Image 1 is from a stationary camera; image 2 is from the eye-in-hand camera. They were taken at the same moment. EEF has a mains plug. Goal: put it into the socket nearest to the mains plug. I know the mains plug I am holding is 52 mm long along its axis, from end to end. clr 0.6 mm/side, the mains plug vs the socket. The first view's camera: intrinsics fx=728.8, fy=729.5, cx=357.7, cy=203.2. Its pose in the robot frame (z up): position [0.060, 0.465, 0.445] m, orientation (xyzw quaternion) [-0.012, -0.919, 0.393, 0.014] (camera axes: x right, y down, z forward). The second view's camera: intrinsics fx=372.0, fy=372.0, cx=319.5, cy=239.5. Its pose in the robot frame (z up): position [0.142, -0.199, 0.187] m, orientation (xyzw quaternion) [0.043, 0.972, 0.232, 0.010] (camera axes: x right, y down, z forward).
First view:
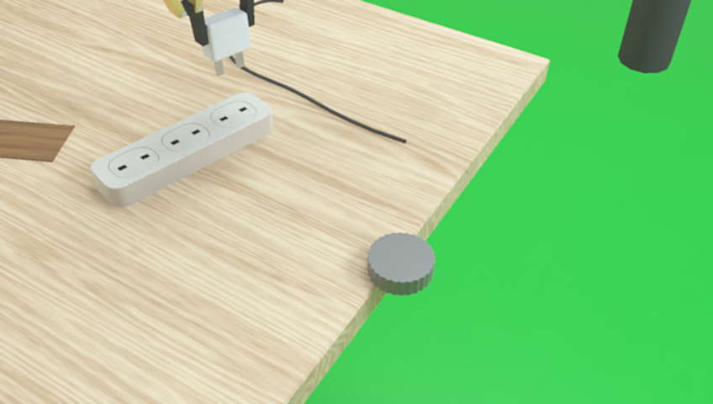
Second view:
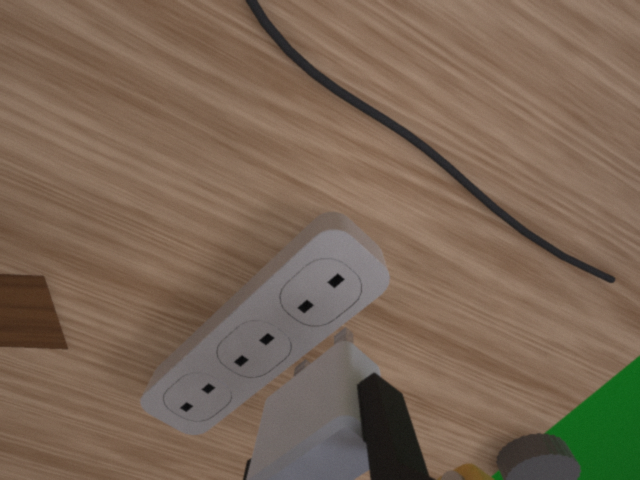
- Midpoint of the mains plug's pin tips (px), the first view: x=230, y=70
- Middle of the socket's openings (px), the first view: x=233, y=114
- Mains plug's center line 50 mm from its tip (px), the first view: x=222, y=18
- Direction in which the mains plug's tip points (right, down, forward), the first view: [0.03, 0.78, 0.62]
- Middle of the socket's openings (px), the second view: x=320, y=293
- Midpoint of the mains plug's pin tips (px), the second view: x=323, y=350
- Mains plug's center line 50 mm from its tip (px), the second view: x=315, y=470
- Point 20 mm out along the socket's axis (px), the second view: x=320, y=319
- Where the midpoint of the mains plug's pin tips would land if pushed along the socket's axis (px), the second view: x=322, y=286
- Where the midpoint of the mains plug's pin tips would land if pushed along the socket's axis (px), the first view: x=235, y=111
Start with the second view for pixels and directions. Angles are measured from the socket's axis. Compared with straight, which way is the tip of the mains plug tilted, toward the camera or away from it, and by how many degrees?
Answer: Away from the camera, 5°
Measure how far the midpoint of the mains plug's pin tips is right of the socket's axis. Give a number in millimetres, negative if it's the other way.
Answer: 1.1
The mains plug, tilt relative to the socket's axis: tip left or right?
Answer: Right
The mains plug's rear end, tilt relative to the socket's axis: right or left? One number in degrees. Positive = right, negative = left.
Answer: -3
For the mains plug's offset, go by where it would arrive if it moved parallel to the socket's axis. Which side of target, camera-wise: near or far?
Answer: Near.
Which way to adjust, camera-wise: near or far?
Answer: Far.
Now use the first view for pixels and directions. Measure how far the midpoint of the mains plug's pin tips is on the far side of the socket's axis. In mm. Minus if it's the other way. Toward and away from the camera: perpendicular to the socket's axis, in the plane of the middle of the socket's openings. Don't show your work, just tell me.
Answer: 4.3
